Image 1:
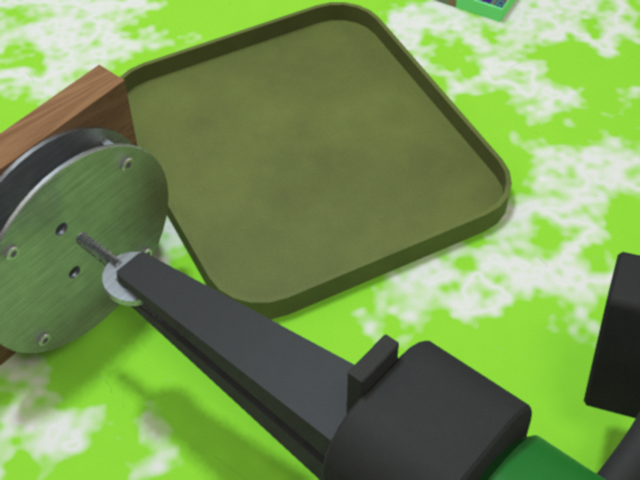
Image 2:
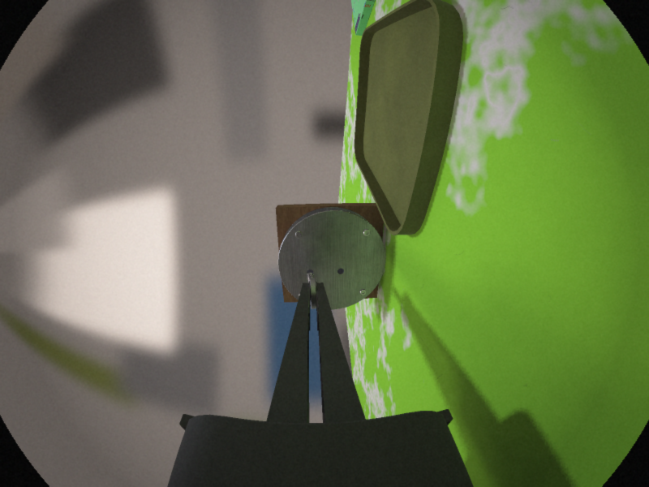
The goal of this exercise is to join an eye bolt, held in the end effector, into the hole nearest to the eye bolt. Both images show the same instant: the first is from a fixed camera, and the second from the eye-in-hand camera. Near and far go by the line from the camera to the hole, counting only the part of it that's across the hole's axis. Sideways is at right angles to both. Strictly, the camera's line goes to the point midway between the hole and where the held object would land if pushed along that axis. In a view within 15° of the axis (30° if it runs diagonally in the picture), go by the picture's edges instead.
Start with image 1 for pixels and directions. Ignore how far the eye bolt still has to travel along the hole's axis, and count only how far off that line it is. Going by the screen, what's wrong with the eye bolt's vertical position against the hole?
It's high
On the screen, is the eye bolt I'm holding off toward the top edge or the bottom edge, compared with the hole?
top
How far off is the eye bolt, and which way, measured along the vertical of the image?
2 mm toward the top
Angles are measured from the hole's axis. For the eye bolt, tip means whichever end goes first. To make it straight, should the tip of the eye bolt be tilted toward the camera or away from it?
The tip should be tilted 3° away from the camera.
